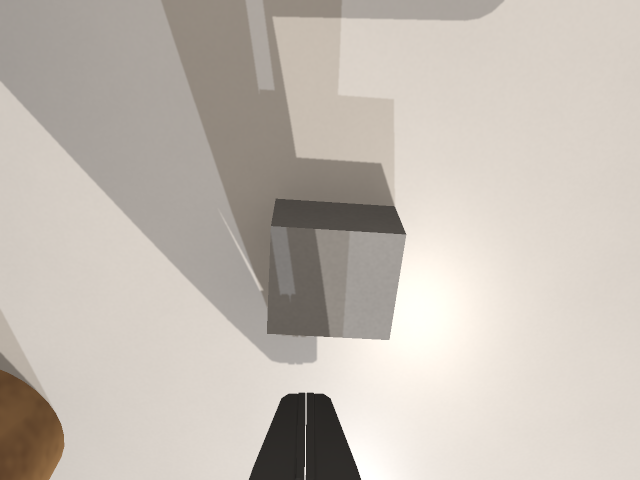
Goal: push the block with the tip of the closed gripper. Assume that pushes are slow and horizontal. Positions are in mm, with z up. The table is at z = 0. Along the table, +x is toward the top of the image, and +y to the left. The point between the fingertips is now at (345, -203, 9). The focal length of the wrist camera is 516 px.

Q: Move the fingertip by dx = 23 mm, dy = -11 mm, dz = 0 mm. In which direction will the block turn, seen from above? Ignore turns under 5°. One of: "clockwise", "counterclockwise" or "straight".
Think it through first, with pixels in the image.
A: The push goes from (306, 402) to (364, 306).
In the image, it goes mostly up.
The center of mass is at (332, 268). Projected to the push's height, it's at (332, 274).
The push's line passes right of the center of mass.
Pushing up, right of the center of mass, turns it counterclockwise.
Answer: counterclockwise

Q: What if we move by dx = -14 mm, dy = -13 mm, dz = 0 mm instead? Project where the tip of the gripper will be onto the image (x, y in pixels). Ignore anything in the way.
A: (365, 449)

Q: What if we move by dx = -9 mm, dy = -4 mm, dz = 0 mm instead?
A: (325, 432)
